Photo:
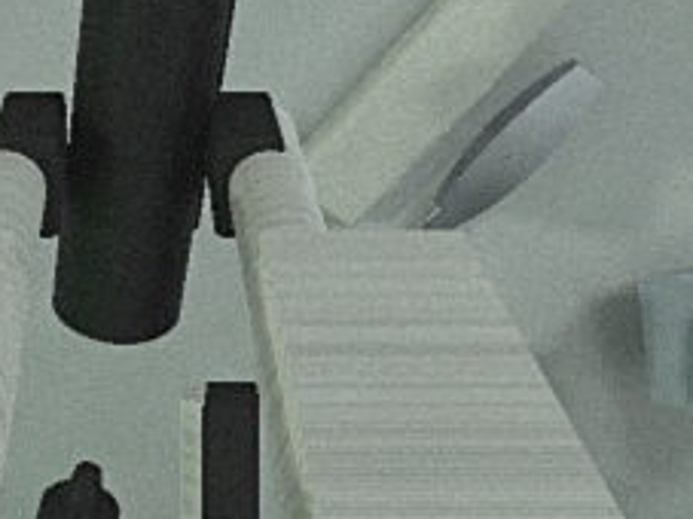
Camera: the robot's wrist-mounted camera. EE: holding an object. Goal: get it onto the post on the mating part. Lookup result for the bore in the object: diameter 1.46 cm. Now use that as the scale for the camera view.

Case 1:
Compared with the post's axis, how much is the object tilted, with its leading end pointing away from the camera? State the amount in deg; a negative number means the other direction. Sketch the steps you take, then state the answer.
If it were straight, the object would be seen about 59° from end-on
It's seen about 56° from end-on
Its back end leans 59 - 56 = 3° closer to the camera, so its leading end points farther from the camera
Final answer: 3

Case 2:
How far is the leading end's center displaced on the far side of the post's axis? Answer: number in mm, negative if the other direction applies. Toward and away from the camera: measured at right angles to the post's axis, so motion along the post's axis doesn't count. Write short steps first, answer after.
Leading end at [116, 307], post at [88, 470]
Gap along the axis ≈ 28.4 mm
Pushed straight on, it lands at [81, 462]
Its miss has a component of 5.7 px farther from the camera
Scale that way ≈ 4.17 px/mm
Offset = 5.7 / 4.17 = 1.4 mm
Final answer: 1.4

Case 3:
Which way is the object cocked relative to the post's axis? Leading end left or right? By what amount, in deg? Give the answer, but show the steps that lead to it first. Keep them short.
Leading end at [116, 307]
30 mm back along its center line: [140, 121]
If it were straight, that would be at [158, 118]
The difference has a component of 16.7 px left
At about 7.47 px/mm, that's 16.7 / 7.47 = 2.2 mm
Its back end leans asin(2.2 / 30) = 4° that way, so its leading end points right
Final answer: Right, 4°

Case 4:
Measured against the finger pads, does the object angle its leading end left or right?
Left

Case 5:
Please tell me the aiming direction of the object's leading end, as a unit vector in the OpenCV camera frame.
[-0.12, 0.88, 0.45]

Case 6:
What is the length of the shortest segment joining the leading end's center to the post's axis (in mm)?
1.9 mm
